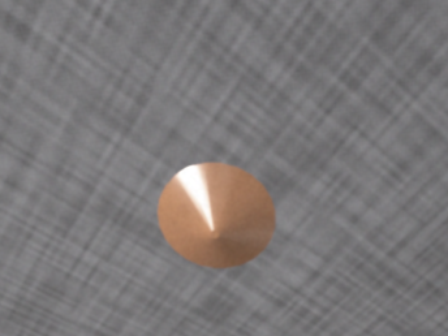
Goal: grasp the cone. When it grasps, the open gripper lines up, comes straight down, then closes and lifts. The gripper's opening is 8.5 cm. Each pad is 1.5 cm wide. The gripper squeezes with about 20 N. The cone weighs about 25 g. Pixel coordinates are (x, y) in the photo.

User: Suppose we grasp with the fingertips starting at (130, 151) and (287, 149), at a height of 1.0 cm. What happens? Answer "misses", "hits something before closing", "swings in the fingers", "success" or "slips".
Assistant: misses
